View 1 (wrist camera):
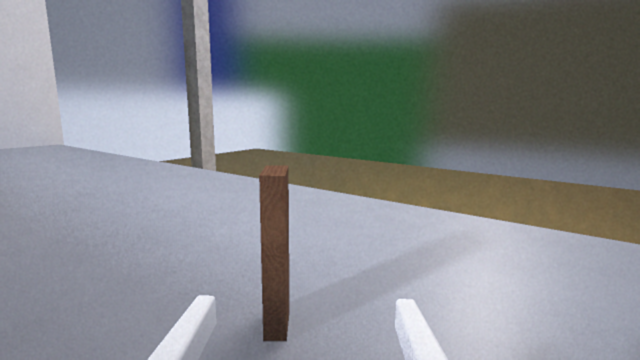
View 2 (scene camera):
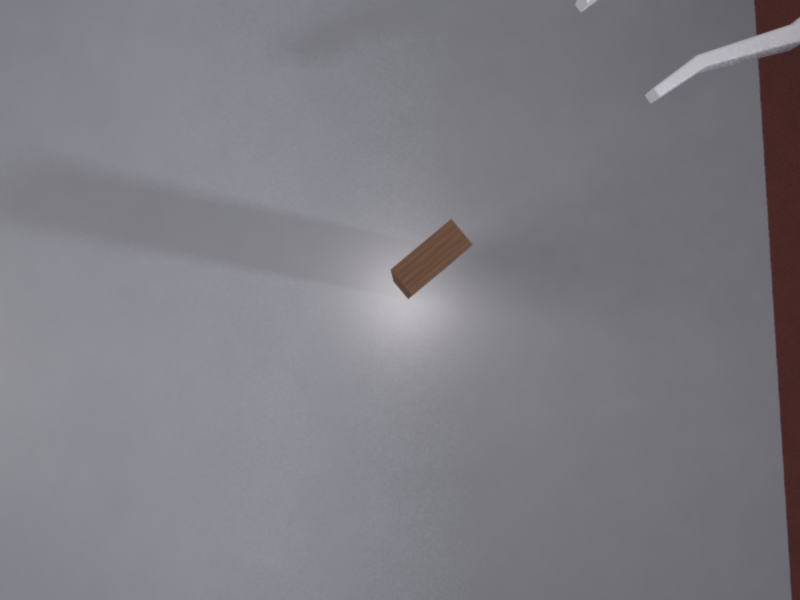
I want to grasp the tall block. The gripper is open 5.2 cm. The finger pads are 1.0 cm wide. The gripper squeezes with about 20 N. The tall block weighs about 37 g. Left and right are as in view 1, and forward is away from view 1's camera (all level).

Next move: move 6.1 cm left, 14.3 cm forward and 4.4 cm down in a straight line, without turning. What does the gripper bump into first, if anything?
The tall block
